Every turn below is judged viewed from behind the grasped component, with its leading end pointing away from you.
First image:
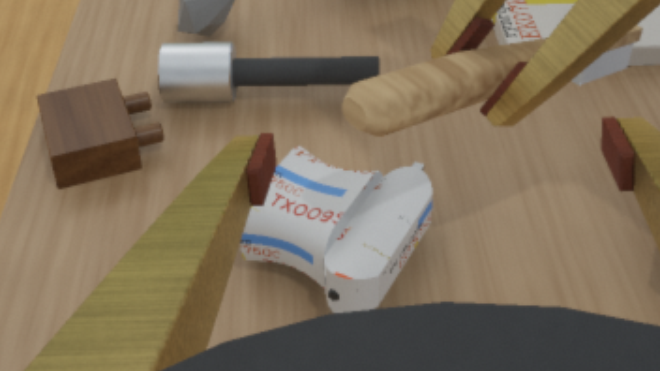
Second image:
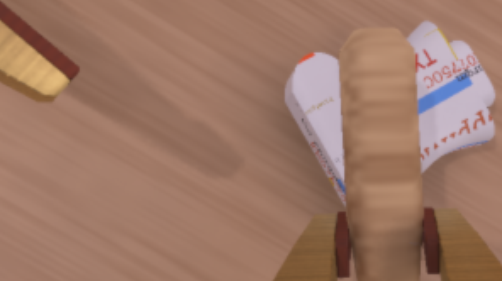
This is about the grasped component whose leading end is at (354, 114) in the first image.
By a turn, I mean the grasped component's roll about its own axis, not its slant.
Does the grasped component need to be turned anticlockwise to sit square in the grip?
yes
